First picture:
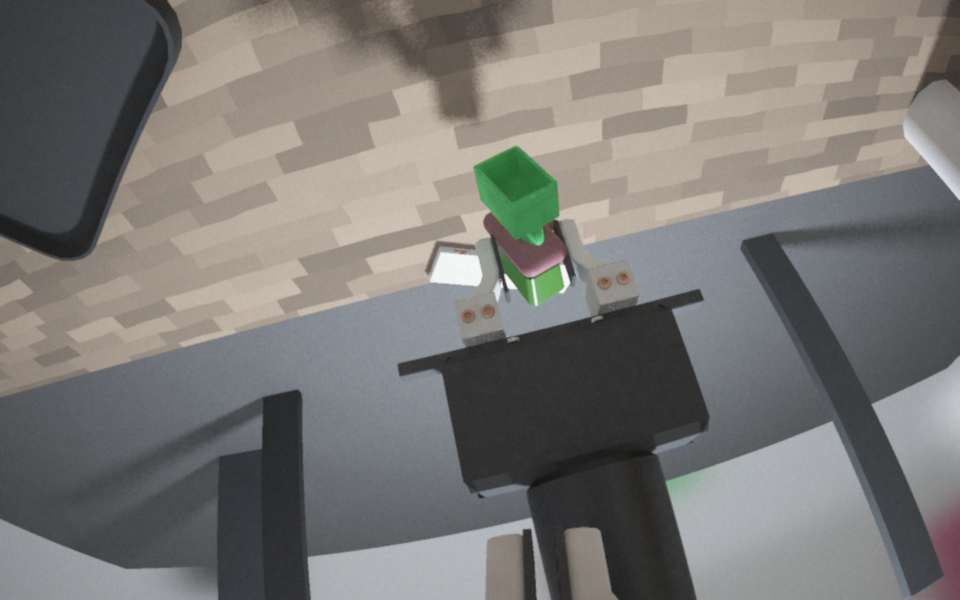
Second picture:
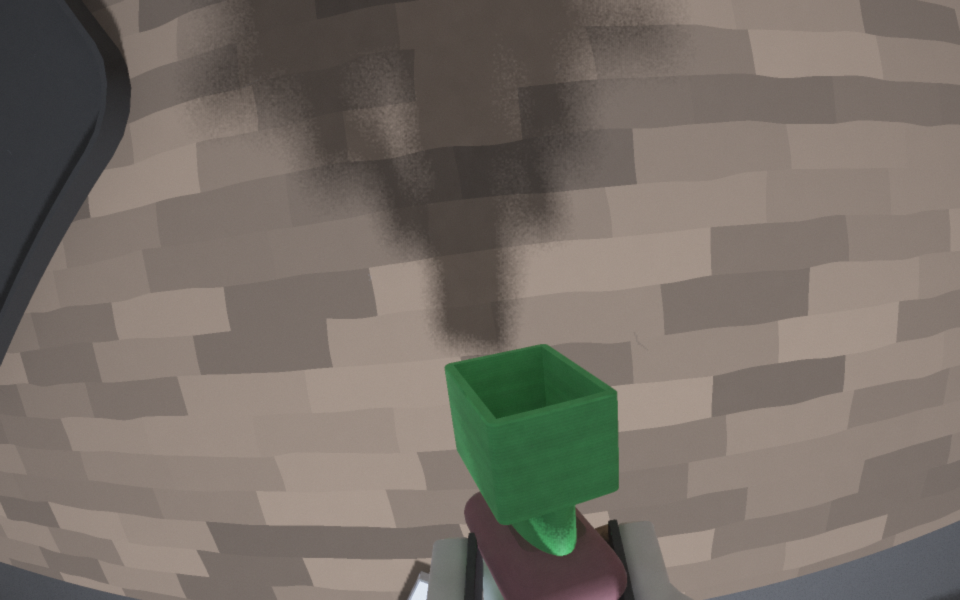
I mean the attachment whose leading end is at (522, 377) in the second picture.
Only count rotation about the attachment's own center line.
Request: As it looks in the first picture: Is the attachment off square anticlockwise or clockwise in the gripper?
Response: anticlockwise

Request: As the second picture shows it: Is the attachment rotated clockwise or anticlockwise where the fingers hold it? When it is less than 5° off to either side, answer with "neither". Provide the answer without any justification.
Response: anticlockwise

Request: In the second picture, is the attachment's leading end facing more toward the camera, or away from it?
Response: toward

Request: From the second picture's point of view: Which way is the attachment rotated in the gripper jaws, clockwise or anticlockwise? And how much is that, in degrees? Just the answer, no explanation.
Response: anticlockwise, 19°

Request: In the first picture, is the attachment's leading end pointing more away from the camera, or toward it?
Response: toward
